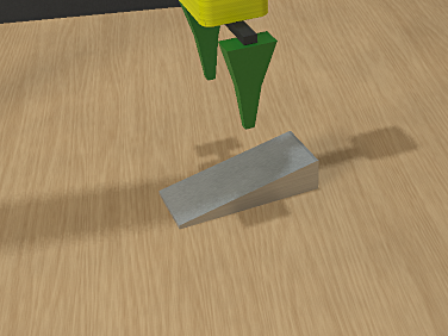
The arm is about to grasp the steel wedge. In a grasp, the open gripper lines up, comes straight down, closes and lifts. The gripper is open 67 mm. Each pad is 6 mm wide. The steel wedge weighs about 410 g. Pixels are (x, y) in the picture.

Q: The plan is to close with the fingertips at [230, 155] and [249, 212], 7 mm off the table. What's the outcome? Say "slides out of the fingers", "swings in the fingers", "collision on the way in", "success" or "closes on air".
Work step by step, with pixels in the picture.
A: Way in: clear.
The fingers overlap it by 8 mm from their tips.
Width at the pads: 43 mm
Once gripped, the pads press on it about 10° from head-on.
Weight: about 410 g
Center of mass: [255, 177], 11 mm horizontally from the middle of where it's gripped
The pads can hold that.
Answer: success
